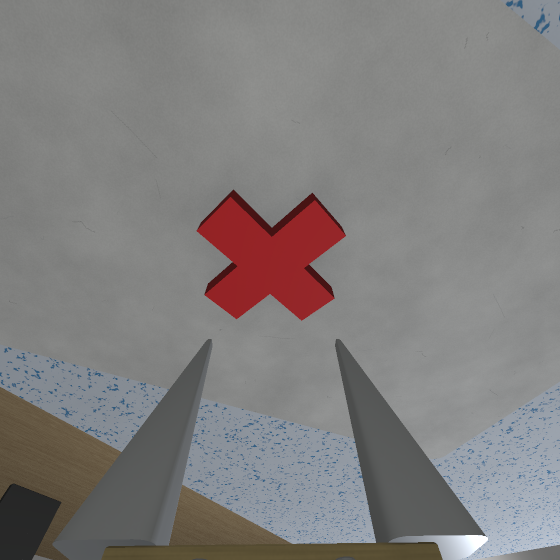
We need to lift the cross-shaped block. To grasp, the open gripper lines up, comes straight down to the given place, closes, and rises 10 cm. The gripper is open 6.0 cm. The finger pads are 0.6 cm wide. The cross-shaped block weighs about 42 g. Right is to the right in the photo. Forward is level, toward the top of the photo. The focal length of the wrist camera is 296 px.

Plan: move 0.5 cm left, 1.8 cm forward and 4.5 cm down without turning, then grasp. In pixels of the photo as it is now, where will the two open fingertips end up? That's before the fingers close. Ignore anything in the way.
[212, 263] and [316, 264]

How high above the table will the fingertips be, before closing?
0.7 cm

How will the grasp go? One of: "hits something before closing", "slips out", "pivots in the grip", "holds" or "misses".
holds

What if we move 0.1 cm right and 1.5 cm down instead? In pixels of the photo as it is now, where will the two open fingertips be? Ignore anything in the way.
[218, 321] and [332, 321]

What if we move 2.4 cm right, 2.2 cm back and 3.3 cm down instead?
[264, 328] and [360, 328]

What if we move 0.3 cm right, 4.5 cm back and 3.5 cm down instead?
[234, 351] and [324, 351]

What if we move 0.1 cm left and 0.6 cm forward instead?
[208, 333] and [334, 333]

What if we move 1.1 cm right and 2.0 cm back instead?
[237, 368] and [352, 368]

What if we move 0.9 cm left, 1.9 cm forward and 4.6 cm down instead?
[206, 261] and [310, 262]

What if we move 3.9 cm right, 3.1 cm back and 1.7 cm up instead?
[292, 411] and [411, 410]

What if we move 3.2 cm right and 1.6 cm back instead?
[278, 363] and [394, 363]
